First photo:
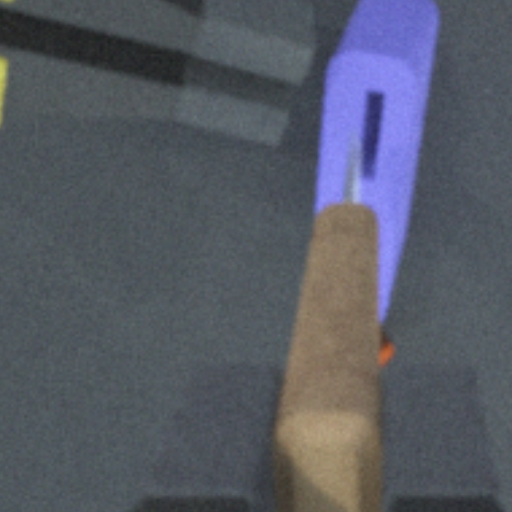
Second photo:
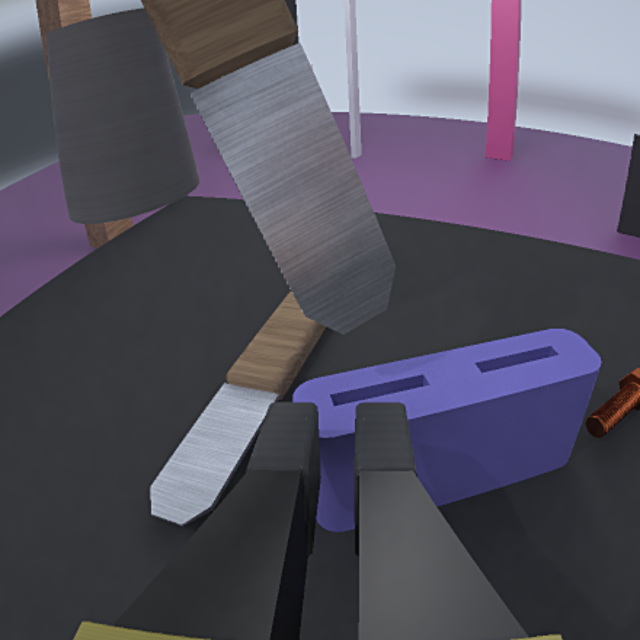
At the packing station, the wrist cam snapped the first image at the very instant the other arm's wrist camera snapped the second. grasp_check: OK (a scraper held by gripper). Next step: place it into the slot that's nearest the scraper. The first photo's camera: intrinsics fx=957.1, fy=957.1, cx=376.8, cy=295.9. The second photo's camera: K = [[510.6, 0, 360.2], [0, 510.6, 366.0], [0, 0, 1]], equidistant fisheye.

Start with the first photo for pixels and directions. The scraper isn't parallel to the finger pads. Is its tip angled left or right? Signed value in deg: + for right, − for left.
0.0
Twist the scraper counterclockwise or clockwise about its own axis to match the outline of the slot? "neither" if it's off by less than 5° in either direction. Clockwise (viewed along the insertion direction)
Clockwise
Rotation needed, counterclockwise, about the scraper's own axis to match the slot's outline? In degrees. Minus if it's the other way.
-7.6
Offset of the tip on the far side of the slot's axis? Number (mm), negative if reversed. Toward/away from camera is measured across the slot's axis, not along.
-3
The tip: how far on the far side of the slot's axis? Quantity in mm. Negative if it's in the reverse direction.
-3
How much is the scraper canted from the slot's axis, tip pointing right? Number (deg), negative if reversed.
-4.0
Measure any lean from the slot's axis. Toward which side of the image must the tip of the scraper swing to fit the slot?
Right
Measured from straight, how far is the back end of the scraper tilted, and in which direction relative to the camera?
19.3°, toward the camera
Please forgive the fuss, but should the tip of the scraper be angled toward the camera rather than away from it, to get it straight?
Yes
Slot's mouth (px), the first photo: (370, 136)
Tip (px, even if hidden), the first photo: (355, 171)
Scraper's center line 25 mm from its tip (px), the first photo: (352, 206)
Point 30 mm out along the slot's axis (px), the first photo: (344, 210)
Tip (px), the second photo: (364, 321)
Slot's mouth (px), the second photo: (380, 389)
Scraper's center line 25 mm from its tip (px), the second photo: (315, 214)
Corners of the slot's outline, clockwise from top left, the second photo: (329, 394), (423, 374), (429, 384), (334, 406)
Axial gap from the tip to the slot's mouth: 20 mm
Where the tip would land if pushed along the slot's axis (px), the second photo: (367, 392)
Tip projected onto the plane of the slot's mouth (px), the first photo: (372, 124)
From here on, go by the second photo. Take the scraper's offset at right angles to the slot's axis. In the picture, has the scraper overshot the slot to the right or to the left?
It has overshot to the left.
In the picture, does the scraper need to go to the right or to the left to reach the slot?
It needs to go to the right.
